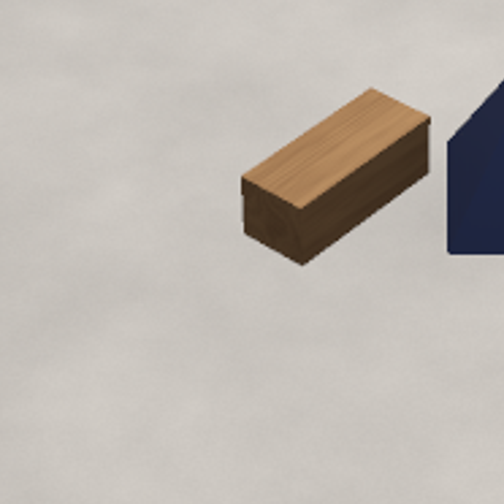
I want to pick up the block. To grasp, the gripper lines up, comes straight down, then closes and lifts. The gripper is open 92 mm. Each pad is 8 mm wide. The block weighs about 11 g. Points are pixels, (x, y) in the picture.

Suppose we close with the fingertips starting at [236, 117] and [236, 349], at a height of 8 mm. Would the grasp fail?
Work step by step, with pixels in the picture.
Way in: clear.
The fingers overlap it by 11 mm from their tips.
They only catch its edge, so the first finger pushes it aside.
Answer: Yes.
